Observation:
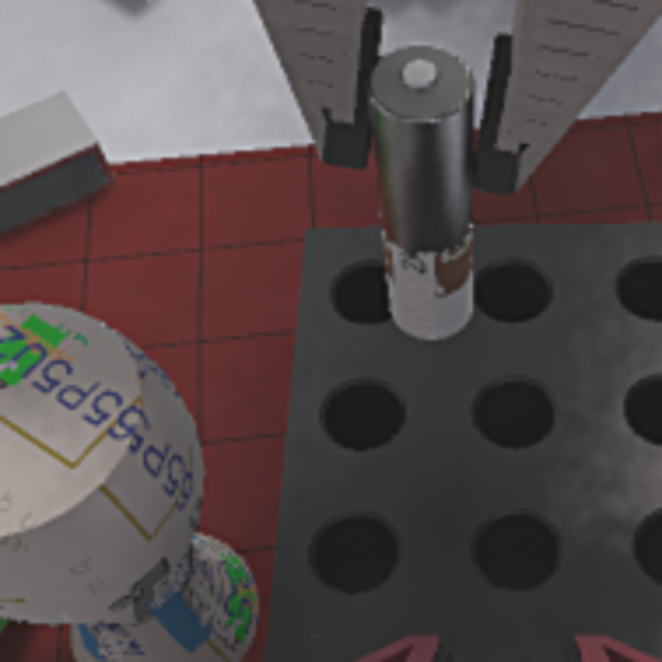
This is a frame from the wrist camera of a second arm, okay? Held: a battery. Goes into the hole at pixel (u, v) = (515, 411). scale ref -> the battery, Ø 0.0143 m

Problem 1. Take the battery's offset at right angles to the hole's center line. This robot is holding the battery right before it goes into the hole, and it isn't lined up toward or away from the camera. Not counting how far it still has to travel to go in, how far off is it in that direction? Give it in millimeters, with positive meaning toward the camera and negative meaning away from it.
-2.3 mm

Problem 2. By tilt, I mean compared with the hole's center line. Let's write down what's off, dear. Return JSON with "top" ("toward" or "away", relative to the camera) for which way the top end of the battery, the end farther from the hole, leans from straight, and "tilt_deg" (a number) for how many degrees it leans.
{"top": "toward", "tilt_deg": 2}

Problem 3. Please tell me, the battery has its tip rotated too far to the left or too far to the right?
Too far to the left.

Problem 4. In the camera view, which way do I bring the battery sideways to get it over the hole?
To the right
